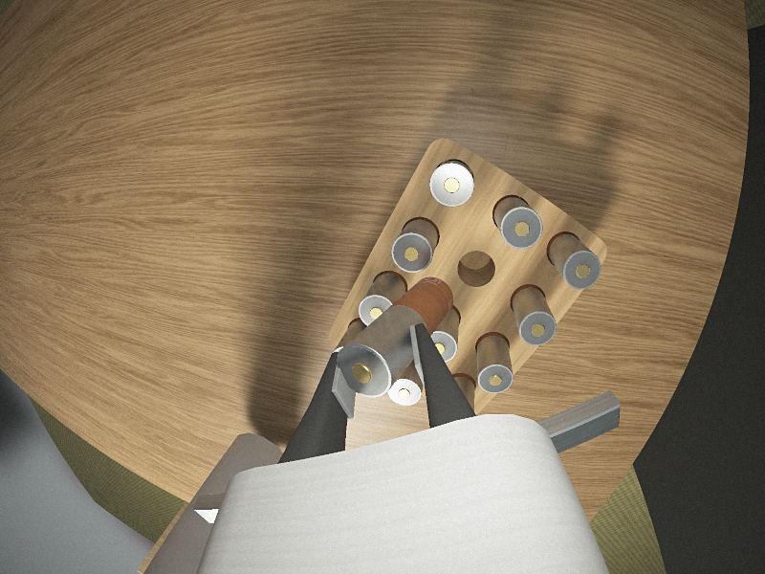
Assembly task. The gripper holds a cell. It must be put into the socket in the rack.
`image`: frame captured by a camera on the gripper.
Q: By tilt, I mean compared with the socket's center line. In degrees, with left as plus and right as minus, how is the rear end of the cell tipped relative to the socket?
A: +14.0°
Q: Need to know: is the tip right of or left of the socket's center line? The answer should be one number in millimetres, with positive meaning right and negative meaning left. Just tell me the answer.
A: -22.5
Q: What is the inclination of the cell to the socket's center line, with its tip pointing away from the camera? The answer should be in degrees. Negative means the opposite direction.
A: +0.9
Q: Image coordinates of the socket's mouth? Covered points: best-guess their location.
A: (476, 269)
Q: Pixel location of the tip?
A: (433, 297)
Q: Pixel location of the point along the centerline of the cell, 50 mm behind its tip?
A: (389, 344)
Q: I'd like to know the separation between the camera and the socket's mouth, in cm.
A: 21.7 cm
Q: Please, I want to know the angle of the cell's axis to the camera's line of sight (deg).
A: 28.7°
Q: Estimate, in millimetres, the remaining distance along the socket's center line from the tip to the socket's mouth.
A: 44.8 mm
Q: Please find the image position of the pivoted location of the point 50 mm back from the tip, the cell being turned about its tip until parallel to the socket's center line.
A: (420, 351)
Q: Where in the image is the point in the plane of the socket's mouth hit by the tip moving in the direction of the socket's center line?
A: (439, 267)
